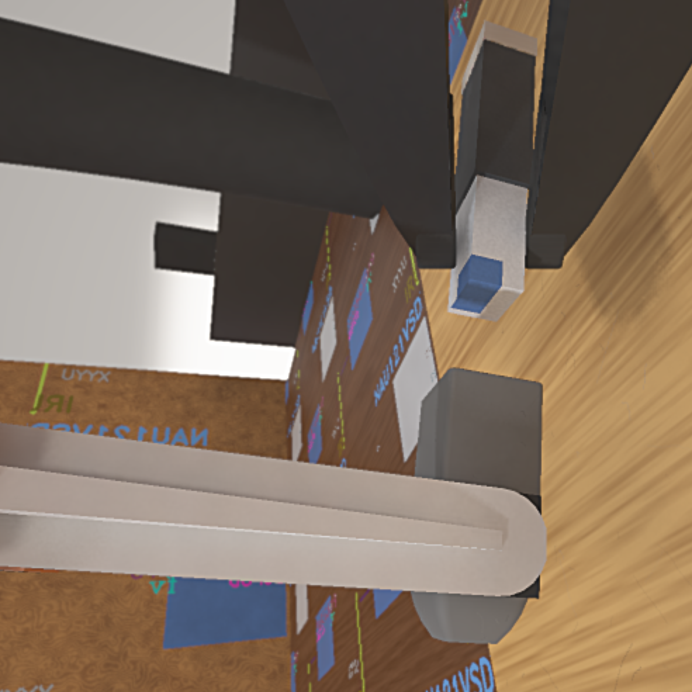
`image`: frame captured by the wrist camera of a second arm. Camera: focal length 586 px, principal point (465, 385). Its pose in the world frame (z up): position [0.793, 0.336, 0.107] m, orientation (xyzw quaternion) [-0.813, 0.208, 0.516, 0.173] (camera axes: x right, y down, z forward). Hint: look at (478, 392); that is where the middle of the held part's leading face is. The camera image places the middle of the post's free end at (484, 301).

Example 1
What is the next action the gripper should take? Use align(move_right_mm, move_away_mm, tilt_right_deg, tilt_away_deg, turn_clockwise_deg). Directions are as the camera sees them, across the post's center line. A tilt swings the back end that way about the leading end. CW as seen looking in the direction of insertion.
align(0.0, 0.0, 0, 0, 0)
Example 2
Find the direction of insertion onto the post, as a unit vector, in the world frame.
[0.25, 0.96, -0.13]
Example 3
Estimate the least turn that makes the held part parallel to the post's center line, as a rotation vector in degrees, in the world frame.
[0, 0, 0]
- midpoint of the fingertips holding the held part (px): (513, 549)
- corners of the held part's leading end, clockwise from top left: (450, 365), (545, 382), (501, 414), (420, 401)
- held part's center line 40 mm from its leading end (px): (466, 606)
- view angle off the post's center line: 62°
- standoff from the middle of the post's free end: 20.3 mm
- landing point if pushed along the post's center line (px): (484, 301)
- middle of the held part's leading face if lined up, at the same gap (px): (478, 392)
